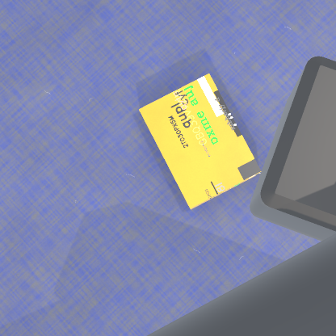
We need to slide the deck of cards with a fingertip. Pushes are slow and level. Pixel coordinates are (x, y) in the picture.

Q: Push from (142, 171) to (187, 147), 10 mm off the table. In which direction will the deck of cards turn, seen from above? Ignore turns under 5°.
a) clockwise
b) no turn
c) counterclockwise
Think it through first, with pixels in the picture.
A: In the picture, it goes mostly right.
The center of mass is at (199, 141).
The push's line passes through the center of mass.
Pushing right, through the center of mass, slides it with almost no turn.
Answer: b
